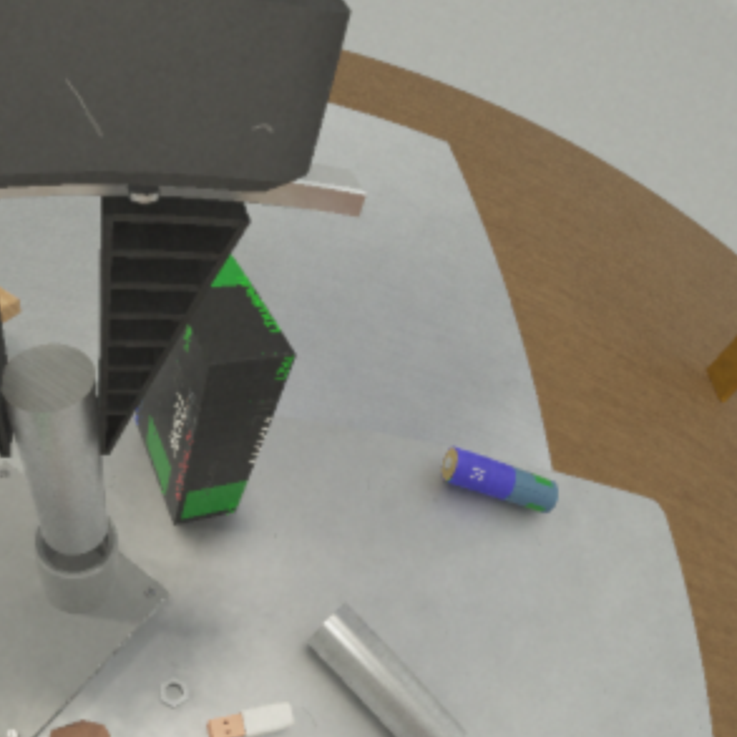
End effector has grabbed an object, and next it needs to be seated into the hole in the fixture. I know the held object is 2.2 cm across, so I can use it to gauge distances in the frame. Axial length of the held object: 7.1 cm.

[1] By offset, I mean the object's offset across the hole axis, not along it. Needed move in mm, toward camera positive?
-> 1.7 mm

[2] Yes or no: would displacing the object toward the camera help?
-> Yes

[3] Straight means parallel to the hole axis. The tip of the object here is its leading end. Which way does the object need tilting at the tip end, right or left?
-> Left

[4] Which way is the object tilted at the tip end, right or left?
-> Right

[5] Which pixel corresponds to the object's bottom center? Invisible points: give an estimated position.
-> [74, 524]

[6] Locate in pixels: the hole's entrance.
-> [74, 538]

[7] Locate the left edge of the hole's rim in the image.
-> [41, 541]

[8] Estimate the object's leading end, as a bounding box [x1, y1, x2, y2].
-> [41, 496, 107, 554]

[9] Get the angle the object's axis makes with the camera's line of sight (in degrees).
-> 29°

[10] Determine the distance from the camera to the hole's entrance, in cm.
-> 20.2 cm

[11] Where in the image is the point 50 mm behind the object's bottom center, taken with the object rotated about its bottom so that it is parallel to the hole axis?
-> [68, 429]

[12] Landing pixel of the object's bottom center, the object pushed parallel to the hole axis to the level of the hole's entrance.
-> [75, 534]

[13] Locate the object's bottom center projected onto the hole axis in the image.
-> [73, 529]

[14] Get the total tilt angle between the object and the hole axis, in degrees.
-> 3°
